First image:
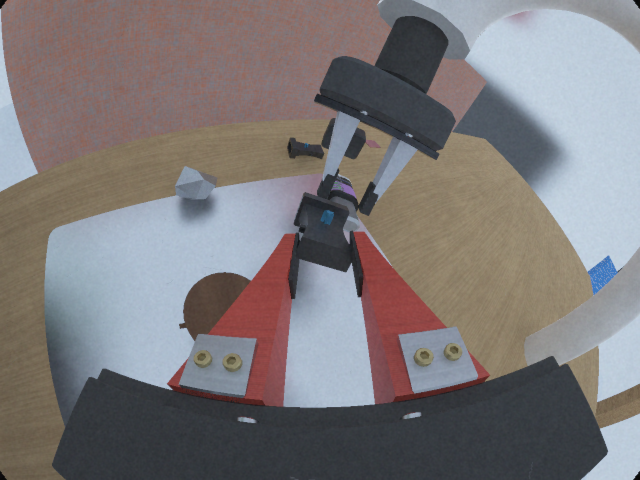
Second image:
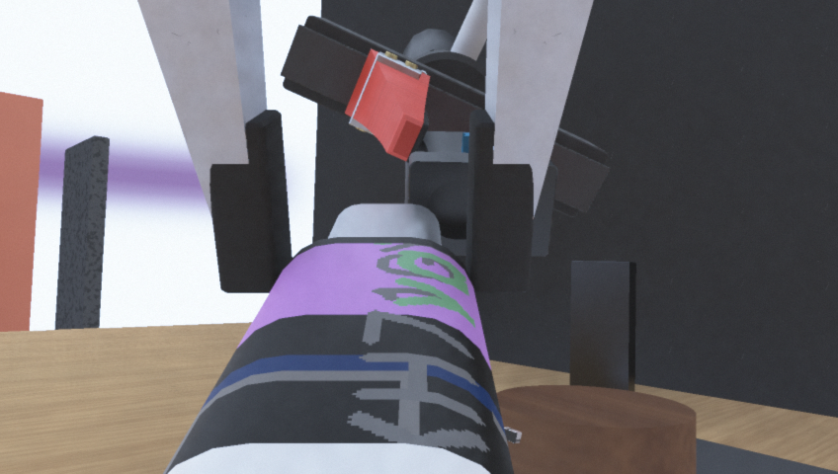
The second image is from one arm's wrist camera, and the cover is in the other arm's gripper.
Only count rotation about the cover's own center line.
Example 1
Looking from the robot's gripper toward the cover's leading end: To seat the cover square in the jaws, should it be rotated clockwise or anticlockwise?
Anticlockwise
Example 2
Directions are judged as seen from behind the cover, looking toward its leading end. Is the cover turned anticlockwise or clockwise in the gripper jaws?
Clockwise
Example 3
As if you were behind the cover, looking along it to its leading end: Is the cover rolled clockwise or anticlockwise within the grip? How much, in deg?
Clockwise, 23°
